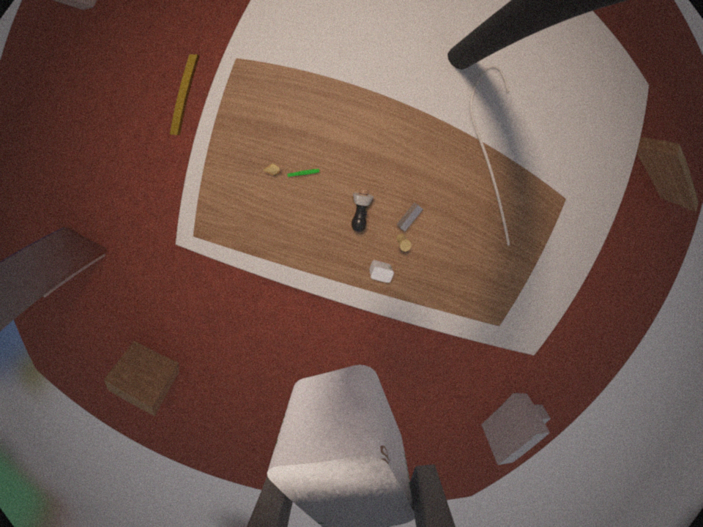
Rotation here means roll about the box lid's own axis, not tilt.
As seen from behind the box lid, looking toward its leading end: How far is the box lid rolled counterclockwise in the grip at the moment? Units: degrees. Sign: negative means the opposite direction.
+20
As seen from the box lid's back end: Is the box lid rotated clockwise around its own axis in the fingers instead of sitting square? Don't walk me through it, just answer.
No
